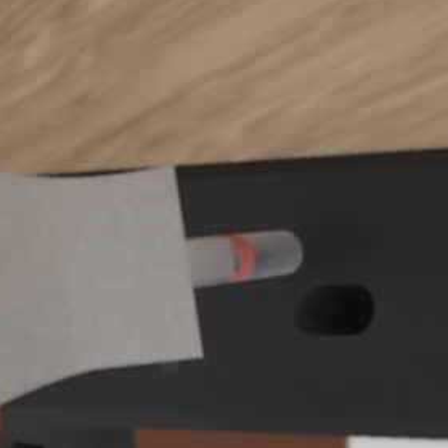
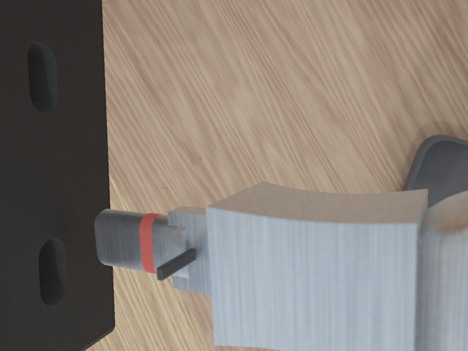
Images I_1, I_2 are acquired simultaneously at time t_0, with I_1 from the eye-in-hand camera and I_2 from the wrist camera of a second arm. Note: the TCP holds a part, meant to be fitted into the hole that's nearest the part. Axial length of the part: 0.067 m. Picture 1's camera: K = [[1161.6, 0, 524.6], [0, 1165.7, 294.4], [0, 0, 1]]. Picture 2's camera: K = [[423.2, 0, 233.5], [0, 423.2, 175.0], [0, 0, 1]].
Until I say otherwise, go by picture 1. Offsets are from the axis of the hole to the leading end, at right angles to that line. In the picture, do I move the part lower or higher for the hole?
Move it lower in the picture.
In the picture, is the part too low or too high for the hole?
It's too high in the picture.
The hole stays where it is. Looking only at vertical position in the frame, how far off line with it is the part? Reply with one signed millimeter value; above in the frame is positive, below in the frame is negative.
+5.0 mm
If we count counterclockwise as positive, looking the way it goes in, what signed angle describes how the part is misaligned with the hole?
6°
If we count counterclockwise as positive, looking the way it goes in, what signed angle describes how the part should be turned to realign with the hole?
-6°
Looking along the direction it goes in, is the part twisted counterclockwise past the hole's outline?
Yes.
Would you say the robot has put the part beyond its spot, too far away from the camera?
Yes
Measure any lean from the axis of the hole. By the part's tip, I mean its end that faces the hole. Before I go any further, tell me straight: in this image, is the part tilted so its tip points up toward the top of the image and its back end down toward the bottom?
Yes
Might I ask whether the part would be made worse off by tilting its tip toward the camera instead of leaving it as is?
No
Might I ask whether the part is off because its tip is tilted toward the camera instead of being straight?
No
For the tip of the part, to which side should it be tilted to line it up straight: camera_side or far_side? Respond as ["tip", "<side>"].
["tip", "camera_side"]
